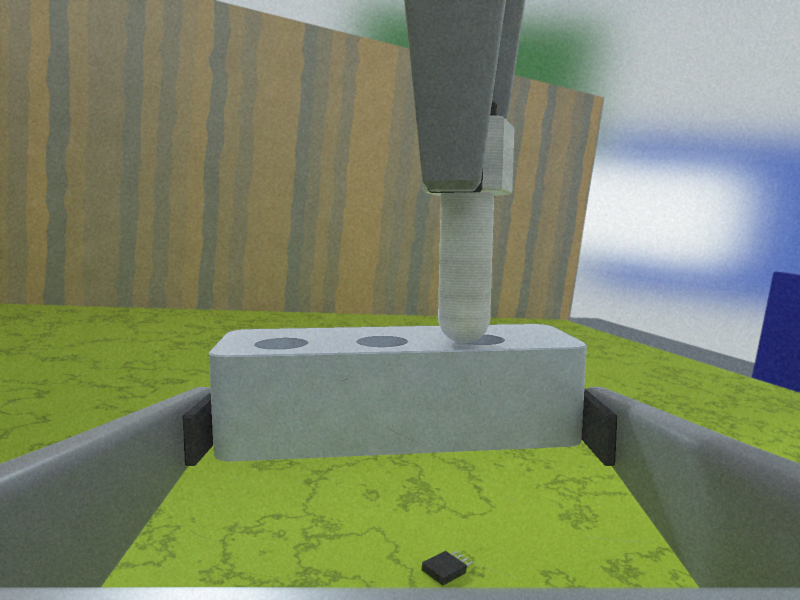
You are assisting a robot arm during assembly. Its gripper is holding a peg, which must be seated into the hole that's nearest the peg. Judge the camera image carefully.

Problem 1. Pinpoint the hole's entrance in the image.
(479, 339)
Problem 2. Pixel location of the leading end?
(463, 342)
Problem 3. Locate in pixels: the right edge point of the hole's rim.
(505, 340)
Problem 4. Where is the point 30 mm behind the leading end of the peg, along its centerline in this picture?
(467, 209)
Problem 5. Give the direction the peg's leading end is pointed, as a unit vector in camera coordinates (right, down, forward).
[-0.02, 1.00, 0.10]
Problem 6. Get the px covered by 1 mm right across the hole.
4.3
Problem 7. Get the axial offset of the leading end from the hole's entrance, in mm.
0 mm
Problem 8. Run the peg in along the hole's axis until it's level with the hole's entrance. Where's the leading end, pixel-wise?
(463, 343)
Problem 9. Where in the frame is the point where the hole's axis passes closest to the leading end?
(479, 338)
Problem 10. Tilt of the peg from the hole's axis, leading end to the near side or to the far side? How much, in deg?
Near side, 3.0°
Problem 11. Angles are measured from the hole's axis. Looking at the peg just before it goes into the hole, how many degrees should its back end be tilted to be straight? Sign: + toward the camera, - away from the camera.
+3.0°
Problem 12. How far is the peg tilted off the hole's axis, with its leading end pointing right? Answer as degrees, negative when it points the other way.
-0.3
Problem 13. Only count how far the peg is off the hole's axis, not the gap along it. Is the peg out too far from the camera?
No
